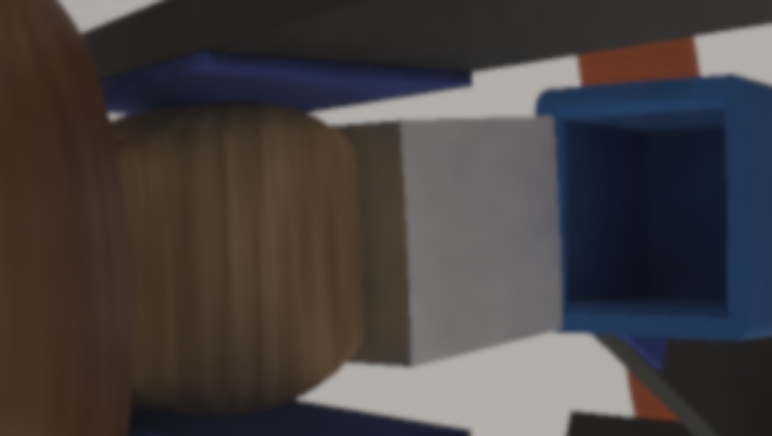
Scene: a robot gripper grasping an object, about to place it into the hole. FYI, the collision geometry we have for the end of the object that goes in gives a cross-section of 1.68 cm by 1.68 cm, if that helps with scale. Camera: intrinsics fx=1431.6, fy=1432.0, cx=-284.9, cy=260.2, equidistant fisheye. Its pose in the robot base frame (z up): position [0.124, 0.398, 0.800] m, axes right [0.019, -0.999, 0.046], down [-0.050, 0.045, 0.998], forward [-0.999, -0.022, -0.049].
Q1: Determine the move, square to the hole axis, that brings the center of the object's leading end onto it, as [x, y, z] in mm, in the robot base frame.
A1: [6.0, -3.0, -1.2]
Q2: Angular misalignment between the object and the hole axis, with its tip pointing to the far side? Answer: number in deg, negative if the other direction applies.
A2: 0
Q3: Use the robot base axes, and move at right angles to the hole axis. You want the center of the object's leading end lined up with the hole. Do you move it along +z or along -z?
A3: -z
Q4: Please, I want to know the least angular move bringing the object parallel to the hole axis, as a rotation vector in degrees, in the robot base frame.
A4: [-4, 2, 0]
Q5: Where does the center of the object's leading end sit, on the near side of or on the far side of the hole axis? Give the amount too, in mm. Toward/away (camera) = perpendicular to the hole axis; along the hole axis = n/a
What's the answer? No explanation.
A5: Far side, 6.5 mm
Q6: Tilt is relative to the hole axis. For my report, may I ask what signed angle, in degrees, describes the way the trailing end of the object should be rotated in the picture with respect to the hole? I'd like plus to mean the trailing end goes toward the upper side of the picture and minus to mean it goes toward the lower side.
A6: +5°
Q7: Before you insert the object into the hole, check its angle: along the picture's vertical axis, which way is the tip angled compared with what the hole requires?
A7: Up
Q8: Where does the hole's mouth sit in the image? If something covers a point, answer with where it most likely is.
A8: x=640, y=208
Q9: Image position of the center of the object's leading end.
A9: x=478, y=223
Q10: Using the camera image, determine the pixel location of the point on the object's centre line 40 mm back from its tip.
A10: x=149, y=265
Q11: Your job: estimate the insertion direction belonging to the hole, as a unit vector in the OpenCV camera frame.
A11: [0.89, 0.00, 0.46]
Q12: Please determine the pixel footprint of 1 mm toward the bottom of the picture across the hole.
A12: 11.2
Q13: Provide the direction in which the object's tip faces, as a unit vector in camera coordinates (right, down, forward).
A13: [0.88, -0.08, 0.46]
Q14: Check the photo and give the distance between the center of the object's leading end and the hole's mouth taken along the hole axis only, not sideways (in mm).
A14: 18.6 mm
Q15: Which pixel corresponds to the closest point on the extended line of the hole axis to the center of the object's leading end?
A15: x=544, y=201
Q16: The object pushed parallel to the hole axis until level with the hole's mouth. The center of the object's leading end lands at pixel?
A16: x=579, y=227
